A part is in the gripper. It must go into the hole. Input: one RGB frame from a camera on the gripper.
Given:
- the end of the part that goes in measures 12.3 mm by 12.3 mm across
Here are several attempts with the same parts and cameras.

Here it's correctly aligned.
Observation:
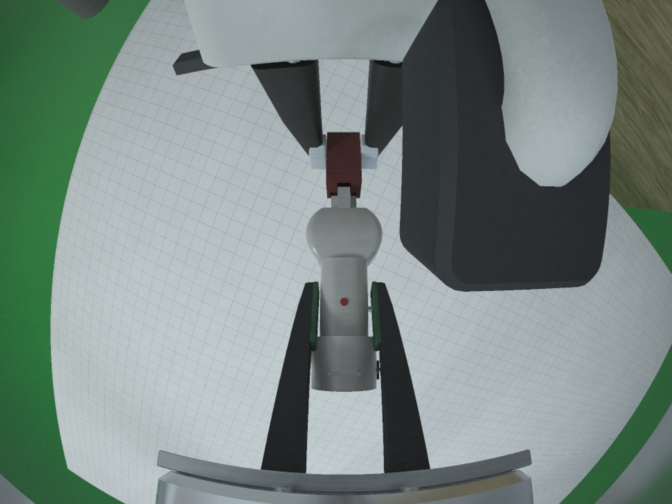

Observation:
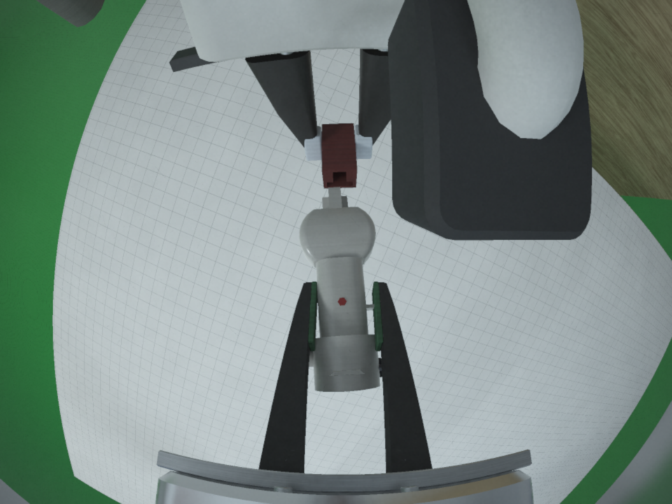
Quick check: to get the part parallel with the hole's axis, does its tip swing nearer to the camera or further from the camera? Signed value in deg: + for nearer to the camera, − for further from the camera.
0.1
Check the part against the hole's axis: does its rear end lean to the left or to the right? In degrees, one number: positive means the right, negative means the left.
2.0
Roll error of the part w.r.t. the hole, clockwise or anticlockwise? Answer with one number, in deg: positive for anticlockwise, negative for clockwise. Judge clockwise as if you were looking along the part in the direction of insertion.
-0.6

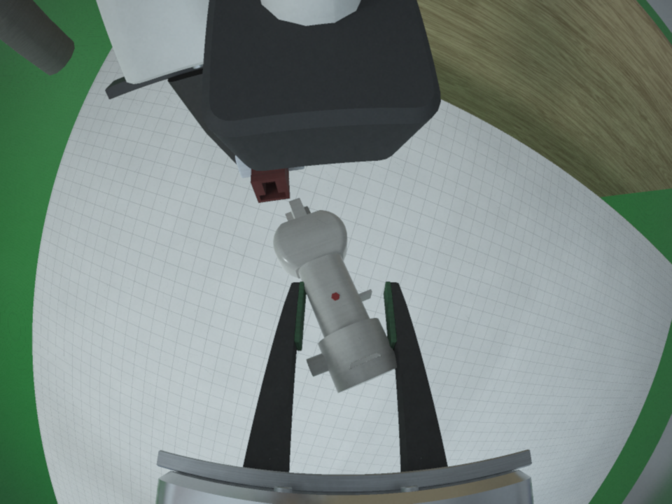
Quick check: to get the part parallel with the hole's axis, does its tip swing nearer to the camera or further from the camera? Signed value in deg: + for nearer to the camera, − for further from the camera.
2.2
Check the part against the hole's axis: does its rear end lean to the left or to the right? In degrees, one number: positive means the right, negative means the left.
14.6
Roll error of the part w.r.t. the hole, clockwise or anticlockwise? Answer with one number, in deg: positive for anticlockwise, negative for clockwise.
0.0

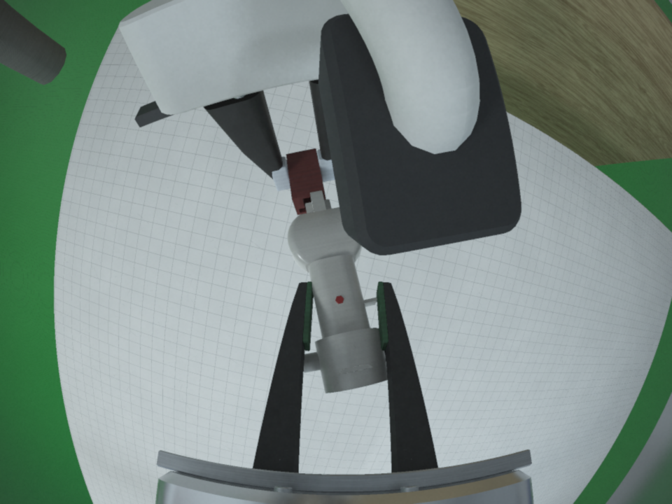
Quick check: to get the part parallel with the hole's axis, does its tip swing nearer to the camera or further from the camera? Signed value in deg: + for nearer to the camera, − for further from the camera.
0.2
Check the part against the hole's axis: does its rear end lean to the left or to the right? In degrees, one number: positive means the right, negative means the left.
1.3
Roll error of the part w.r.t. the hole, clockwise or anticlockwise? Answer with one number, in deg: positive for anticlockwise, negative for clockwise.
-2.2

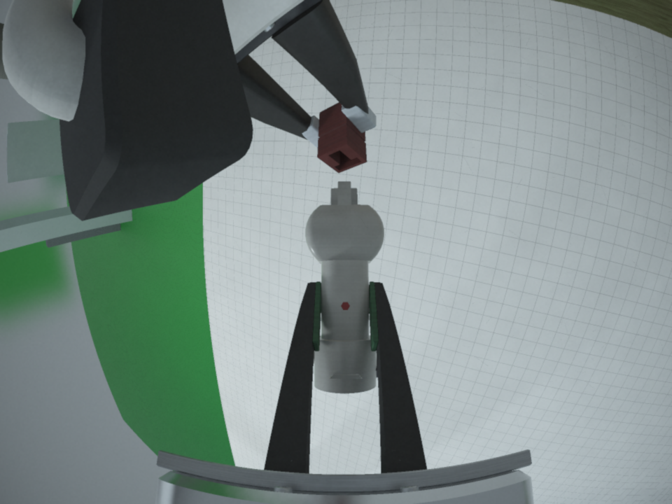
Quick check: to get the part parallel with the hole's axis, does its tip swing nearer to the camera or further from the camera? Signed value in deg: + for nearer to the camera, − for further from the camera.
-10.2
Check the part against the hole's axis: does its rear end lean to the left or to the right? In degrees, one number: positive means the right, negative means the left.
0.3
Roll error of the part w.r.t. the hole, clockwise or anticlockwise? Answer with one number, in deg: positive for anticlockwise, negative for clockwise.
-35.8

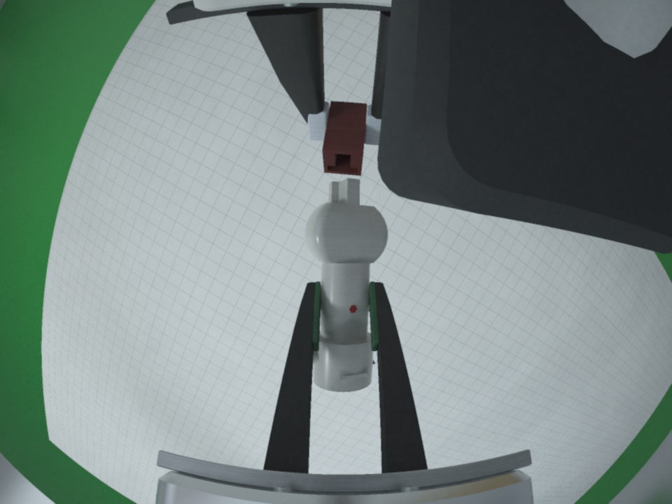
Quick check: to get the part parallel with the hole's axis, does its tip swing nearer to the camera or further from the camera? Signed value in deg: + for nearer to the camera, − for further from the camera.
-19.7
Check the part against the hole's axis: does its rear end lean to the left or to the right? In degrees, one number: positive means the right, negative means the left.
5.2
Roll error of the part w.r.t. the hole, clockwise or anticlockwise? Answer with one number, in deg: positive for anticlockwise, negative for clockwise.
-24.5

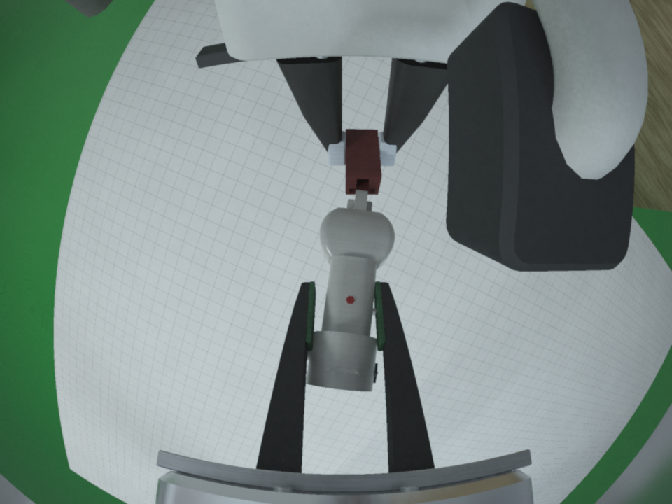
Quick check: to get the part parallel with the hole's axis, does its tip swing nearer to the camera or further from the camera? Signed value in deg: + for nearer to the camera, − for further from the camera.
4.4
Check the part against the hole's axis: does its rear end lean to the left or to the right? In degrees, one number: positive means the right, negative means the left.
-6.4
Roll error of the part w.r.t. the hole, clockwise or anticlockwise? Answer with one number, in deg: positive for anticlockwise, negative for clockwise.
-2.1

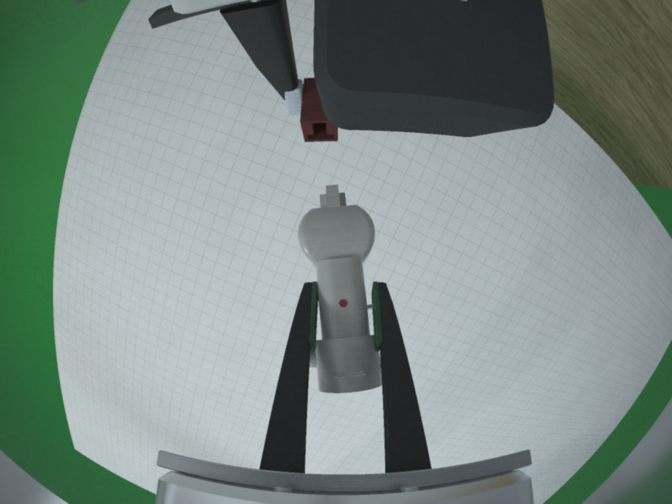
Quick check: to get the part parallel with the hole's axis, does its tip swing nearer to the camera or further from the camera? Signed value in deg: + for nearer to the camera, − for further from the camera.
0.5
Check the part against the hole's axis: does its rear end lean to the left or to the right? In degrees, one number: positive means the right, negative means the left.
5.3
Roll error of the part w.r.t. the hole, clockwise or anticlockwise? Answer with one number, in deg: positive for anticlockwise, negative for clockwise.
-1.7
